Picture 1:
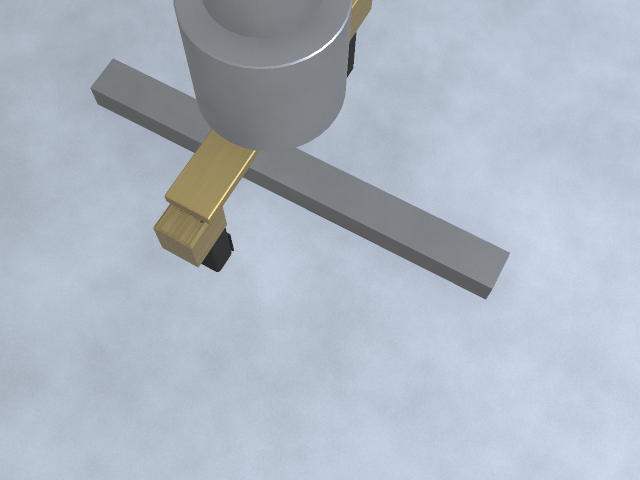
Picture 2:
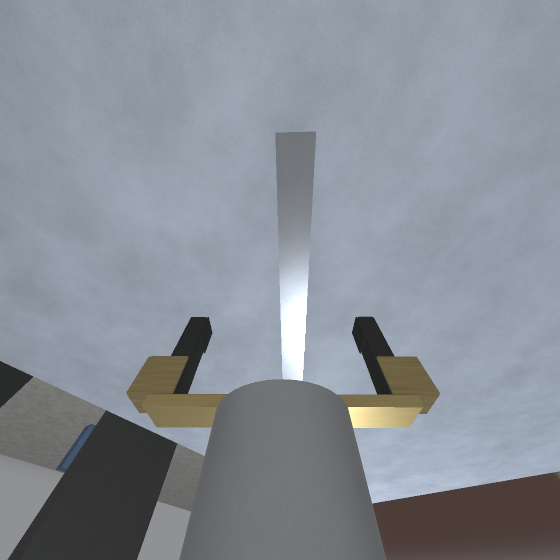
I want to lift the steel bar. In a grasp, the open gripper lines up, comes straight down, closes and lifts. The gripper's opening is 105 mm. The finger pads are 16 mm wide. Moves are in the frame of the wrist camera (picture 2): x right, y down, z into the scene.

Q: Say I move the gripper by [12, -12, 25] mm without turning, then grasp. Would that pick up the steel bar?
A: Yes.

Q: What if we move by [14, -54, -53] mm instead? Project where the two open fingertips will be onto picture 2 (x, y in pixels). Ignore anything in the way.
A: [204, 237] and [420, 236]

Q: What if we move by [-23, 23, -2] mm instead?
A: [178, 357] and [323, 357]

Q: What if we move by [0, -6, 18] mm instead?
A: [217, 313] and [346, 312]

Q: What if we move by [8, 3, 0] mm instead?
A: [221, 329] and [364, 328]

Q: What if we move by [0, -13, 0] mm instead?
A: [210, 307] and [353, 307]

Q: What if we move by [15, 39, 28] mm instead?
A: [238, 363] and [360, 363]

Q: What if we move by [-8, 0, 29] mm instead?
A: [212, 318] and [333, 317]
